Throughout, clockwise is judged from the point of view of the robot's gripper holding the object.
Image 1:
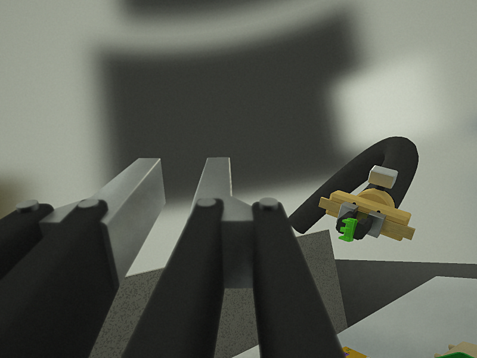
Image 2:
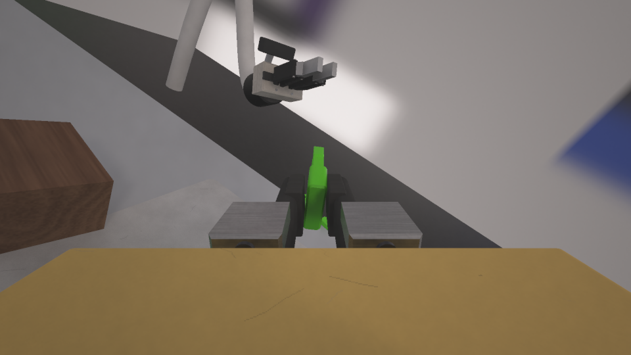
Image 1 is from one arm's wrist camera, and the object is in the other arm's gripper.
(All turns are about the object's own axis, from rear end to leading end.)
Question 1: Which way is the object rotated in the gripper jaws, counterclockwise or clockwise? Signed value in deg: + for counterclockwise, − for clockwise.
-7
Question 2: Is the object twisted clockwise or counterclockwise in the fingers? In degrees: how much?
clockwise, 7°
